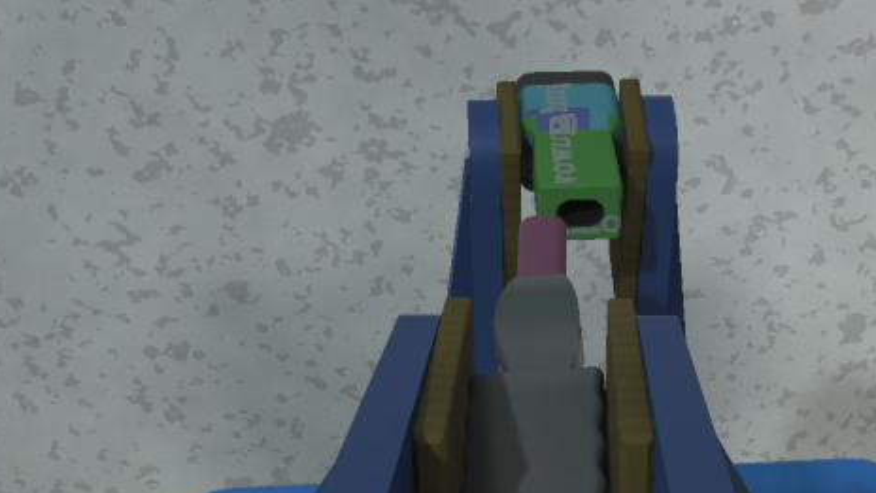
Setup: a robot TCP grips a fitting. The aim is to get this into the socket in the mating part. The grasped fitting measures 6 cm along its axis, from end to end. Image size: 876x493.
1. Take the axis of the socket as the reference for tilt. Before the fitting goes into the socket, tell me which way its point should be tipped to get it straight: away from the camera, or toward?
Away
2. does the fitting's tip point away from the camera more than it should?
no
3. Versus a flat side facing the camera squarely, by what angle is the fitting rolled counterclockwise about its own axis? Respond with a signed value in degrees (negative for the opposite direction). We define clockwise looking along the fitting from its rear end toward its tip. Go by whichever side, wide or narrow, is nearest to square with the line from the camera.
7
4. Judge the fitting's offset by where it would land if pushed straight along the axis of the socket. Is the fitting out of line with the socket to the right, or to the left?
left
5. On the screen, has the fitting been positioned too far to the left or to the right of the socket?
It has been positioned too far to the left.
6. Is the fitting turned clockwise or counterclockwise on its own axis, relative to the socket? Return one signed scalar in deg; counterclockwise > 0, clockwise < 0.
6
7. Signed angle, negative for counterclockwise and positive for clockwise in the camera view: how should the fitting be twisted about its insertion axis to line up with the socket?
6°
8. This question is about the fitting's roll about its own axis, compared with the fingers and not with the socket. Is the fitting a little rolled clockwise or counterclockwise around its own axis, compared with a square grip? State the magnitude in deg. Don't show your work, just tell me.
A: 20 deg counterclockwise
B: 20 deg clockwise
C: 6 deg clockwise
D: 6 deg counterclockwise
D
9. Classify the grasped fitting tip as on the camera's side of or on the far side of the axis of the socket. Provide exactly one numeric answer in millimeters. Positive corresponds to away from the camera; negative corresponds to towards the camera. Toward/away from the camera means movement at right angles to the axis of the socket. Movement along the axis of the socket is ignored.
-6.5
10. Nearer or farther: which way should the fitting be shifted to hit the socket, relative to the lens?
Farther
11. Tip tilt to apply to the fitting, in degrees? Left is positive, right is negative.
+4°
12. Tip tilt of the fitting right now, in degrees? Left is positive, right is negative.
-4°
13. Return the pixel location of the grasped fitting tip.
(542, 226)
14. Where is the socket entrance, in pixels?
(580, 213)
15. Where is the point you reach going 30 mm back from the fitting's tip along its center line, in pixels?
(537, 436)
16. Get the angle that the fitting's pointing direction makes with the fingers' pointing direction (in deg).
20 deg
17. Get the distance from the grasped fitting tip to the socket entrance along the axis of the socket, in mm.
11.7 mm
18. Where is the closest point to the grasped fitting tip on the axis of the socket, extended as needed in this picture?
(589, 274)
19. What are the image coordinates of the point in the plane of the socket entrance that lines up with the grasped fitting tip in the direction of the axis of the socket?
(536, 167)
